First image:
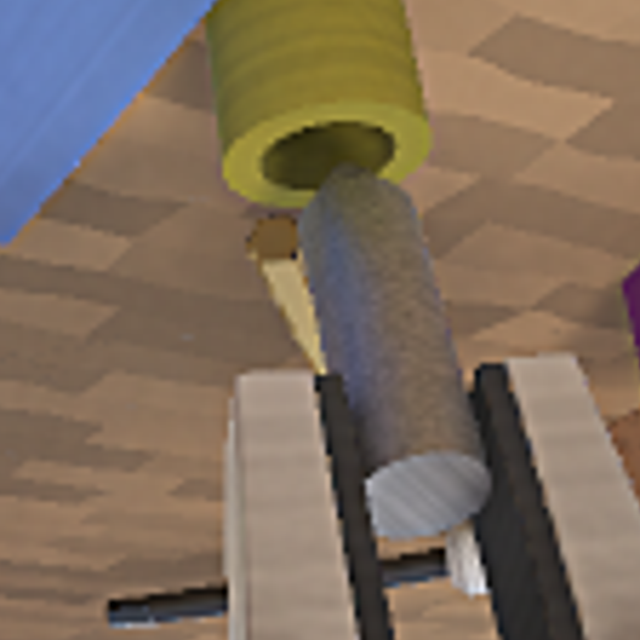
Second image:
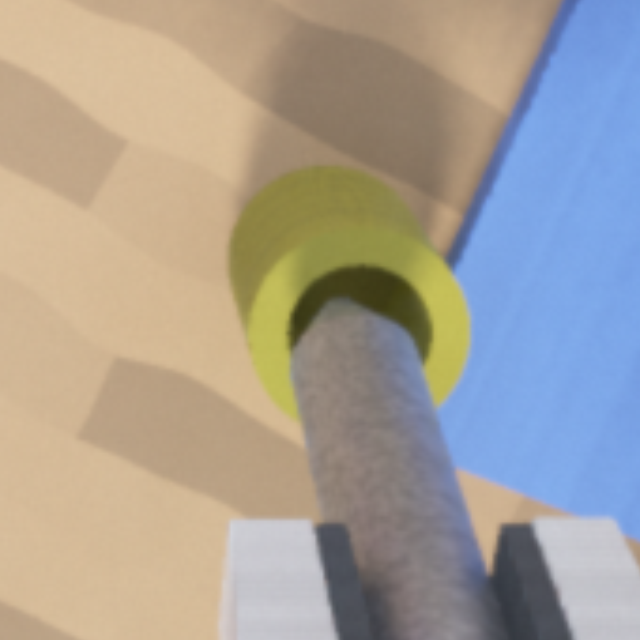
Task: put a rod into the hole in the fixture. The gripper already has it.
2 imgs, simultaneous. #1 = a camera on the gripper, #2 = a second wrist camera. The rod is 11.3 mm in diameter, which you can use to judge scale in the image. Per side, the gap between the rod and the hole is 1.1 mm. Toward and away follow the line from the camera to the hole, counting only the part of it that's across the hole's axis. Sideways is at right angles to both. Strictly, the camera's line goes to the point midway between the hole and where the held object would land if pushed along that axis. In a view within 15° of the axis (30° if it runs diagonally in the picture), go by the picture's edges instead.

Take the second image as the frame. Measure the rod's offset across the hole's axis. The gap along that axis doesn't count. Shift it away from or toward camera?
Away

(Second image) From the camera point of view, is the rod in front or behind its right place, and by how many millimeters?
In front, 3 mm

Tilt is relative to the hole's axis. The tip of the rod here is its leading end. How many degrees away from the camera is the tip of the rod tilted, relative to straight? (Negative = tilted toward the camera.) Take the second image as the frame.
-19°

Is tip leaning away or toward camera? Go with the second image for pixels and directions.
toward

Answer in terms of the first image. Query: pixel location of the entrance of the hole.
(327, 157)

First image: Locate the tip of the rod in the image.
(345, 174)

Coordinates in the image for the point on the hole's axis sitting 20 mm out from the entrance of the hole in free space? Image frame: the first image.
(357, 348)

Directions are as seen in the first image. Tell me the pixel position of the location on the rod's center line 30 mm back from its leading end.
(401, 408)

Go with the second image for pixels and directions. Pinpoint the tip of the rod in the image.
(338, 311)

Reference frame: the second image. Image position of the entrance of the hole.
(359, 334)

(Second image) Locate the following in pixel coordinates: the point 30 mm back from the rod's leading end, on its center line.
(413, 587)

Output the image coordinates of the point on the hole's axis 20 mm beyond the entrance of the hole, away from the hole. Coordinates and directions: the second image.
(407, 435)

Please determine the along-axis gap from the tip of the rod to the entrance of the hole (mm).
1 mm

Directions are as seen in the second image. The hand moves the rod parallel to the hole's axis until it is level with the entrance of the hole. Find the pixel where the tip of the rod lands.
(337, 308)

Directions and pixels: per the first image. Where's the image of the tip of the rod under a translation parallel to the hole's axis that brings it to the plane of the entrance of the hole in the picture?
(344, 168)
